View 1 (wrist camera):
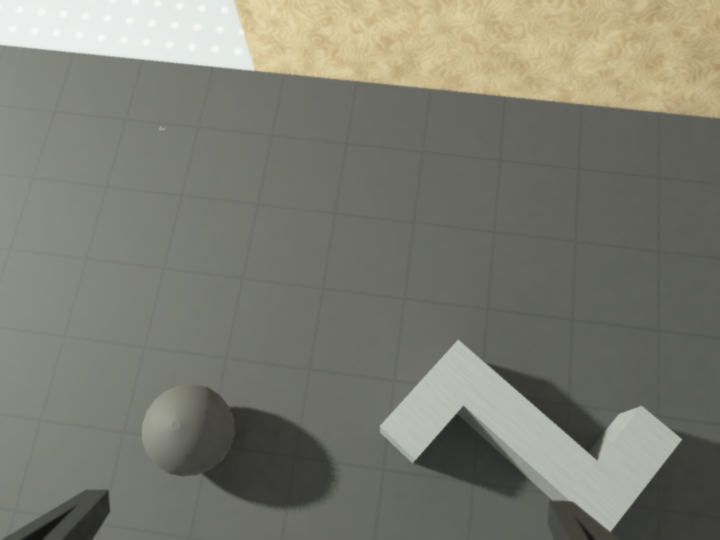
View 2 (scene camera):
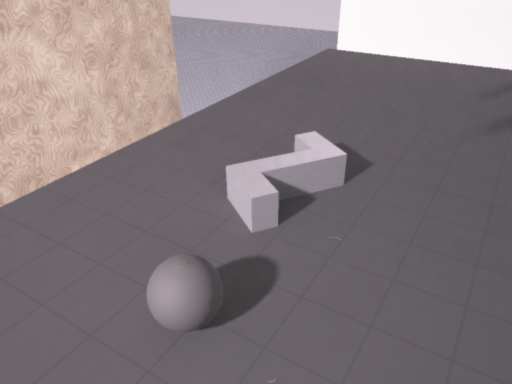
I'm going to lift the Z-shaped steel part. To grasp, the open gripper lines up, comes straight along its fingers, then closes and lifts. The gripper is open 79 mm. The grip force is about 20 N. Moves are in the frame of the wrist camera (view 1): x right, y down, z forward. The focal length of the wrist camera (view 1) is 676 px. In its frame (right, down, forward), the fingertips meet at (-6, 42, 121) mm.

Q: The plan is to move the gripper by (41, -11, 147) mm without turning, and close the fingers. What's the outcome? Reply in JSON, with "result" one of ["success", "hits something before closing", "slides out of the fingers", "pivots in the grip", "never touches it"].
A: {"result": "slides out of the fingers"}

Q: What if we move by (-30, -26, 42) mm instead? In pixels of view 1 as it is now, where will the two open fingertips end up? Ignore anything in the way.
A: (51, 335) and (376, 340)
